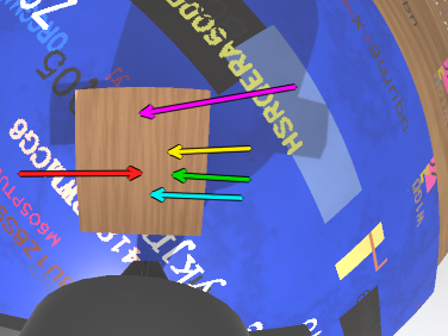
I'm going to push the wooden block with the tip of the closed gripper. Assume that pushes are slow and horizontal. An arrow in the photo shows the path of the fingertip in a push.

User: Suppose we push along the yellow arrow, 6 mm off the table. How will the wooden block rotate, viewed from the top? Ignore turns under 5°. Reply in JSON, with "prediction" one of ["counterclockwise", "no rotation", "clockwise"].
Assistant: {"prediction": "no rotation"}
